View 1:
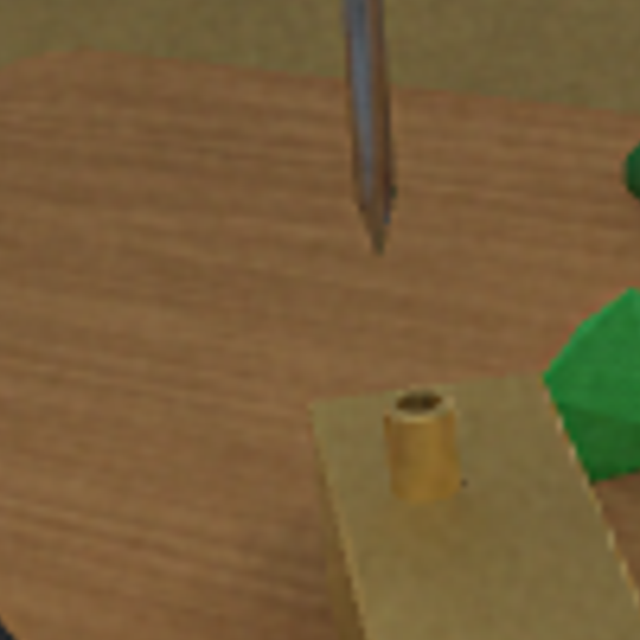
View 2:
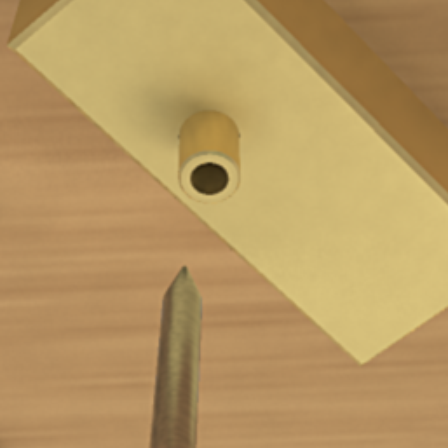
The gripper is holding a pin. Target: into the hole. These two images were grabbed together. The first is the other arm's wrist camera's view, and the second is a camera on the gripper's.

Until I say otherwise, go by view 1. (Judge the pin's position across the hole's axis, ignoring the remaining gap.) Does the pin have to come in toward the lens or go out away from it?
in
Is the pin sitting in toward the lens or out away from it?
out
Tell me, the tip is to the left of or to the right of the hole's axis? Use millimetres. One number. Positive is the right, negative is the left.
-3.0
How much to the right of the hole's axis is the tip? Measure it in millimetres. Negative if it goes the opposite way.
-3.0
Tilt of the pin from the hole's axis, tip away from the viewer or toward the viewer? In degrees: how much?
Toward, 4°
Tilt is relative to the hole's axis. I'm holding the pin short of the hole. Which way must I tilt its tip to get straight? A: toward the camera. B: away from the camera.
B
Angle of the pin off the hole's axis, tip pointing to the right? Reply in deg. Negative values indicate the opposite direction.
-1
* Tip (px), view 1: (379, 254)
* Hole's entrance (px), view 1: (418, 402)
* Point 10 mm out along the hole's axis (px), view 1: (411, 323)
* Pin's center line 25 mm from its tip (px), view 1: (365, 42)
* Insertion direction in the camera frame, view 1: [0.06, 0.94, 0.35]
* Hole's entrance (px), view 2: (209, 178)
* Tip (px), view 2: (184, 268)
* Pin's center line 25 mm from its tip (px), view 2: (175, 401)
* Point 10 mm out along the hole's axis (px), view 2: (209, 222)
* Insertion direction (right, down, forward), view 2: [0.00, -0.44, 0.90]
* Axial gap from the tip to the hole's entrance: 18.4 mm
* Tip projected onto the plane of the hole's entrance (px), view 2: (186, 184)
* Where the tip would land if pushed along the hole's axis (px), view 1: (392, 400)
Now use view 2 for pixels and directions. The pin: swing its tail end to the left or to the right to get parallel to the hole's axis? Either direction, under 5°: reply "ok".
ok
